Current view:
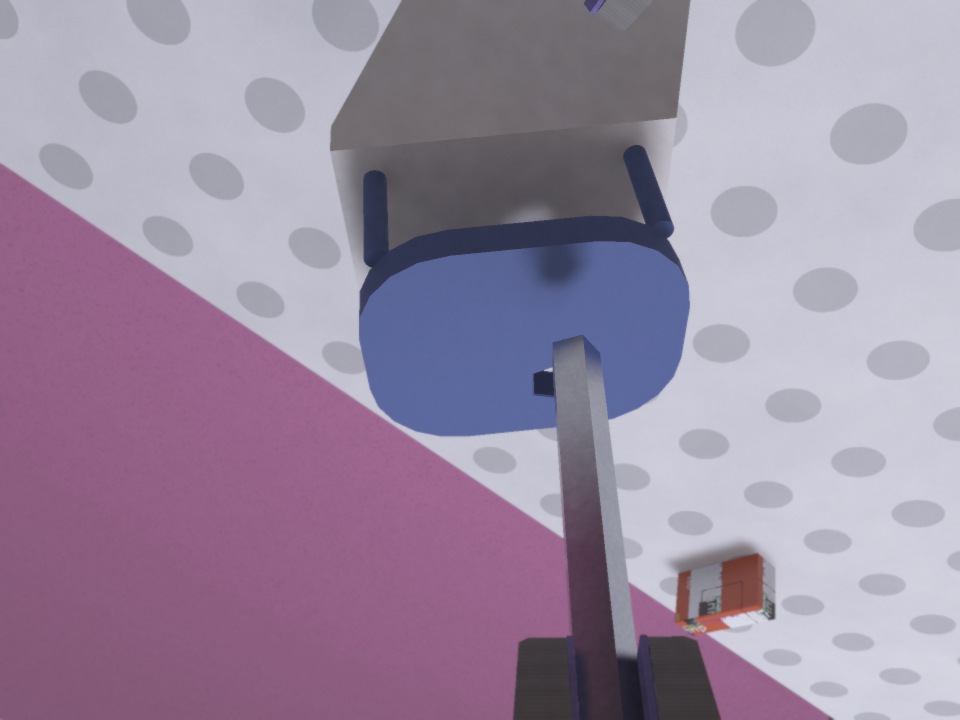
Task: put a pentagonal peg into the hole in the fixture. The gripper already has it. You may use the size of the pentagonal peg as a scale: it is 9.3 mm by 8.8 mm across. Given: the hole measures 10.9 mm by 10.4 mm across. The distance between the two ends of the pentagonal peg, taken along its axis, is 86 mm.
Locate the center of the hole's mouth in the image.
[555, 382]
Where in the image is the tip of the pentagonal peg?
[573, 353]
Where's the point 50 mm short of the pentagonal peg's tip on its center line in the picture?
[595, 585]
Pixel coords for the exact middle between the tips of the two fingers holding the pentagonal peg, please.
[605, 646]
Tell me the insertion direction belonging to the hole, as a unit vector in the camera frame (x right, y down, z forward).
[-0.09, -0.73, 0.67]
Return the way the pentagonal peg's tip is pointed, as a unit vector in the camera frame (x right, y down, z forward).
[0.01, -0.68, 0.73]
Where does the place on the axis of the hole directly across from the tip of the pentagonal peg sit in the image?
[565, 434]
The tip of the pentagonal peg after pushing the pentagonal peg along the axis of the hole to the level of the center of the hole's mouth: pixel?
[562, 300]
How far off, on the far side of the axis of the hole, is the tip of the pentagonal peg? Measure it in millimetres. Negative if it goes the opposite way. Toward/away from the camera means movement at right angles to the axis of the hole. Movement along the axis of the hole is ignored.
-24.0
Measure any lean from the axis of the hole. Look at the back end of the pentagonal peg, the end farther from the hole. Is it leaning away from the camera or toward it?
Toward it
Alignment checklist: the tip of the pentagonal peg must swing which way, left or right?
left
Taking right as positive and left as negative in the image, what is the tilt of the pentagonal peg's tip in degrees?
5°
